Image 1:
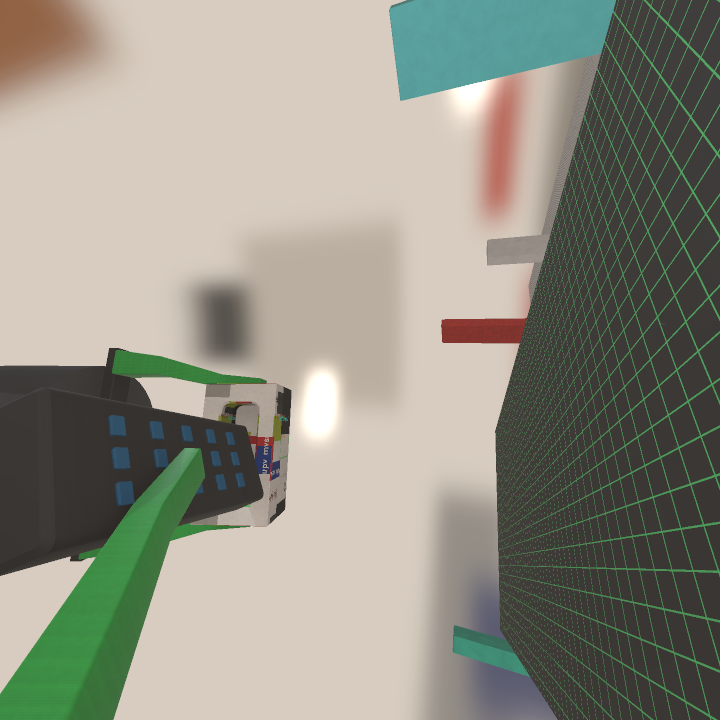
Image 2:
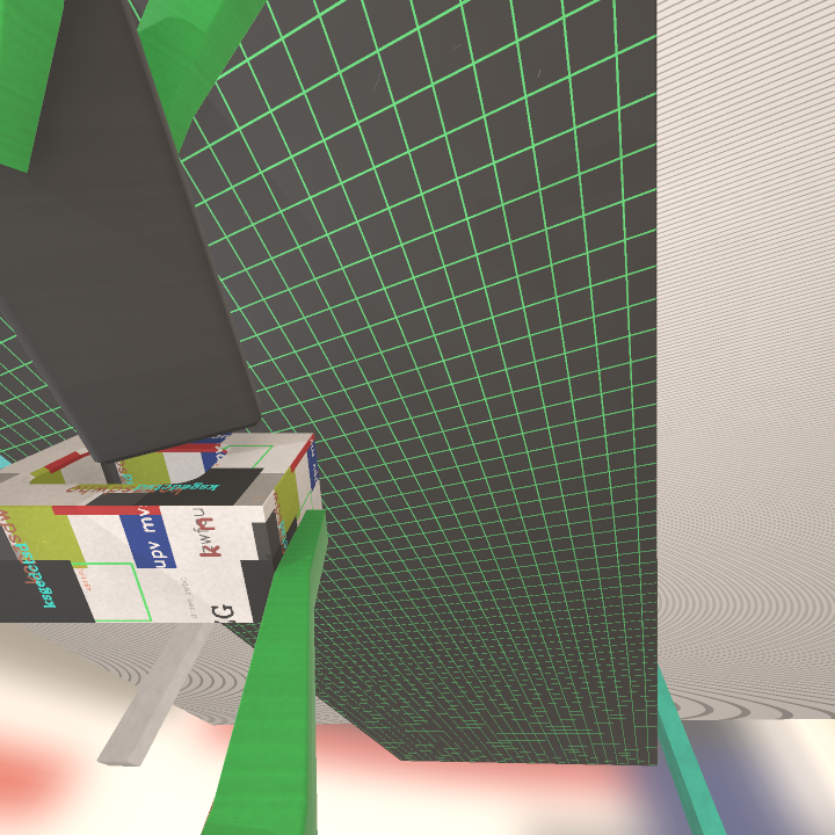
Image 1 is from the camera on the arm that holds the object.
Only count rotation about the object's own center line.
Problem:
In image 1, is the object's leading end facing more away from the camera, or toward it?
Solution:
away
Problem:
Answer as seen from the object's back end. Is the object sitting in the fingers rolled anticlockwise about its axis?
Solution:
yes
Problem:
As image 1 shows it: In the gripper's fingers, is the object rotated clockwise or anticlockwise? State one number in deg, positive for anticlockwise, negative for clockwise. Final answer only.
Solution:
23
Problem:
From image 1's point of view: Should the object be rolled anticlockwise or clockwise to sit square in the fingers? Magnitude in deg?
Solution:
23° clockwise
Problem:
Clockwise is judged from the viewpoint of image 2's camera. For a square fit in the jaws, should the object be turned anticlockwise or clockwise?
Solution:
clockwise
